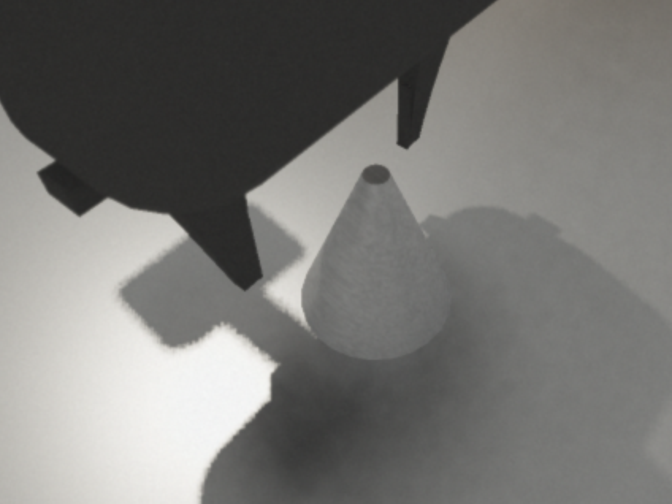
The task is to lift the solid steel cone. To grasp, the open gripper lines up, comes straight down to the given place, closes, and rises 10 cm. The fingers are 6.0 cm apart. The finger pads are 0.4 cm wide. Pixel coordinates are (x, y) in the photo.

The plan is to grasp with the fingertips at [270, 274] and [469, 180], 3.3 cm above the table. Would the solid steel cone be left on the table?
No
